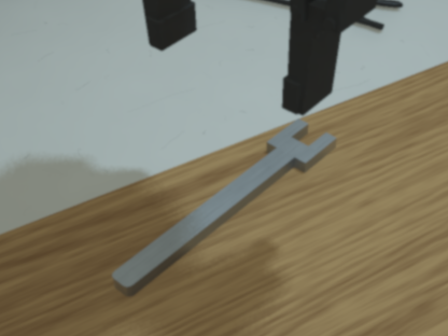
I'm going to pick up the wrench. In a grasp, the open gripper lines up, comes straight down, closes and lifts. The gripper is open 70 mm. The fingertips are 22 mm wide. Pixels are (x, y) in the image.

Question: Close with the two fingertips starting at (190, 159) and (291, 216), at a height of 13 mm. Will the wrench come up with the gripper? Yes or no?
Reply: No
